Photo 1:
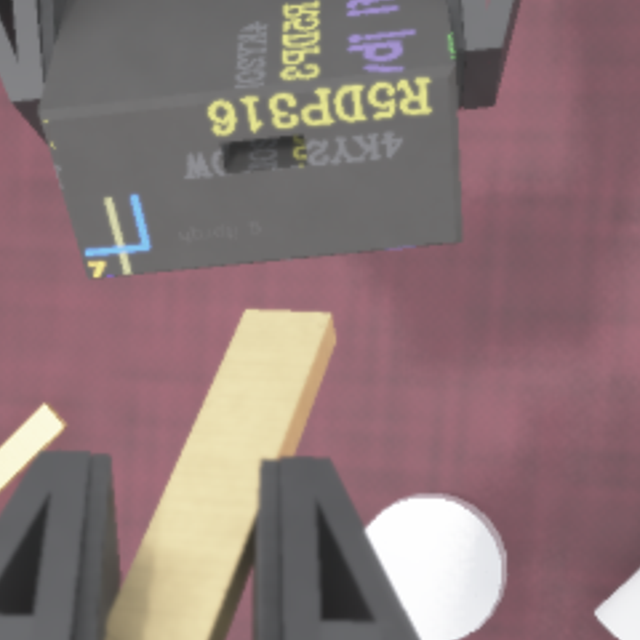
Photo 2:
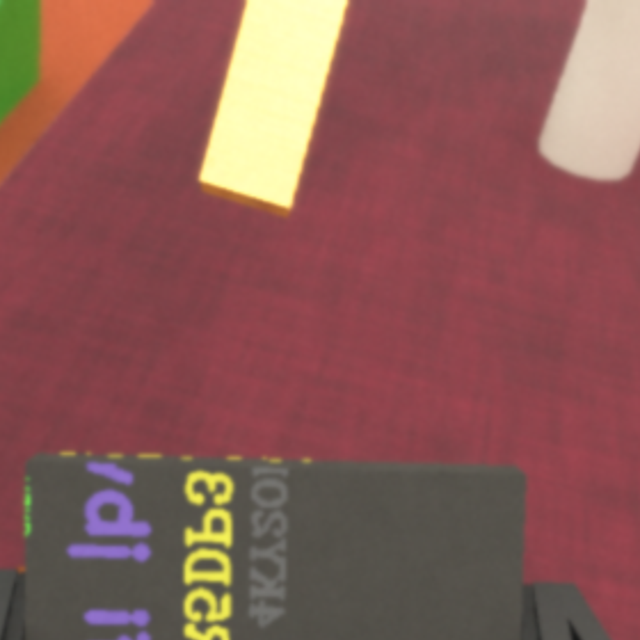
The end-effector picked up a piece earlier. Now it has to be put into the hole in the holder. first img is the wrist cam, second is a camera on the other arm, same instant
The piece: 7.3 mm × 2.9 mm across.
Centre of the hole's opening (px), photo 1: x=264, y=154
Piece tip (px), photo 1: x=291, y=325
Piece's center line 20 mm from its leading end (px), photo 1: x=219, y=501
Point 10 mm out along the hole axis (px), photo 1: x=261, y=217
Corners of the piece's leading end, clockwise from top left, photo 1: x=245, y=309, x=331, y=313, x=336, y=340, x=252, y=336
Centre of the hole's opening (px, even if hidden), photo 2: x=267, y=465
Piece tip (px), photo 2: x=244, y=199
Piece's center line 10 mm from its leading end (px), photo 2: x=278, y=76
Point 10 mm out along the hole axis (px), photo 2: x=269, y=338
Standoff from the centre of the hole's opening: 21.5 mm
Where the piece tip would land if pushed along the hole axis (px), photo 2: x=240, y=467
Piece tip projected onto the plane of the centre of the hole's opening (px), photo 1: x=293, y=177
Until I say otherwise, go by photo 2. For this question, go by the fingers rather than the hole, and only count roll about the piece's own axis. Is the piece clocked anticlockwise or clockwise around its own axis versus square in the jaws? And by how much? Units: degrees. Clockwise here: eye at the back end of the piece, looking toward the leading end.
13 deg anticlockwise
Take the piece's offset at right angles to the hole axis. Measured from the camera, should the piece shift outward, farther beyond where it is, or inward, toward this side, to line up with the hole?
Inward
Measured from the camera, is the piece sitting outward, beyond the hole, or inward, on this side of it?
Outward
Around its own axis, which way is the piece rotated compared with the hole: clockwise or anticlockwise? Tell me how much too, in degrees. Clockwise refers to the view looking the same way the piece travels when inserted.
2 deg anticlockwise
